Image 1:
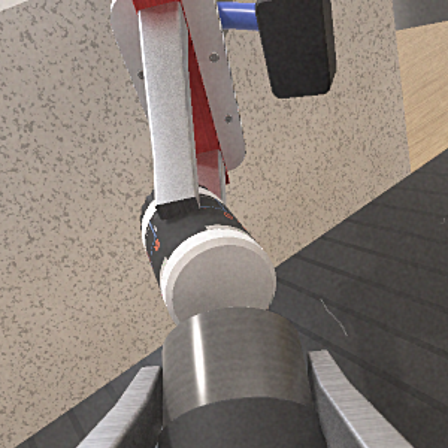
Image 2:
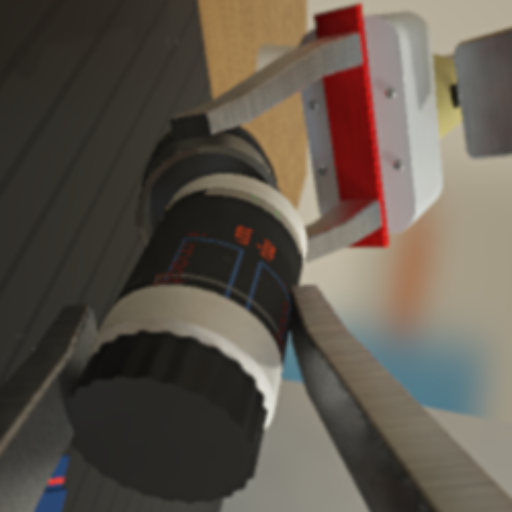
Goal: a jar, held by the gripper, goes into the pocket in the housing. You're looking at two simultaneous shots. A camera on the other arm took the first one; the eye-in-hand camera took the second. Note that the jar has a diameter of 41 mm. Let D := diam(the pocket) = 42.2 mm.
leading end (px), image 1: [224, 294]
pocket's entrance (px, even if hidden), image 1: [232, 349]
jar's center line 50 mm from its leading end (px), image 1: [192, 240]
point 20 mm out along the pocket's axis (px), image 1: [227, 304]
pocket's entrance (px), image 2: [211, 220]
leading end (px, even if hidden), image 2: [235, 234]
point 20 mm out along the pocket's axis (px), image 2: [212, 239]
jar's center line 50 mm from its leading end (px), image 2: [189, 360]
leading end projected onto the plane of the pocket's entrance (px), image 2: [232, 217]
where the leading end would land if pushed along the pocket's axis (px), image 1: [229, 338]

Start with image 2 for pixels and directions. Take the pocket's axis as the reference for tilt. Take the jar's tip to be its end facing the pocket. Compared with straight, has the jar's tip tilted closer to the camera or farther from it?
Closer to the camera.

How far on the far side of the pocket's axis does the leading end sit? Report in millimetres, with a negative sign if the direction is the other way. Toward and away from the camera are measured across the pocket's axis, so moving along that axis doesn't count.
0

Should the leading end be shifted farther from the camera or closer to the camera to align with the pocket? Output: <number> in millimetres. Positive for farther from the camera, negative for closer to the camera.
0

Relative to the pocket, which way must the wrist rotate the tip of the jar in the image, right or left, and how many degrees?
Left, 16 degrees

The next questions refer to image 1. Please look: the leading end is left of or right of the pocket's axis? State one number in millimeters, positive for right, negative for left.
-1
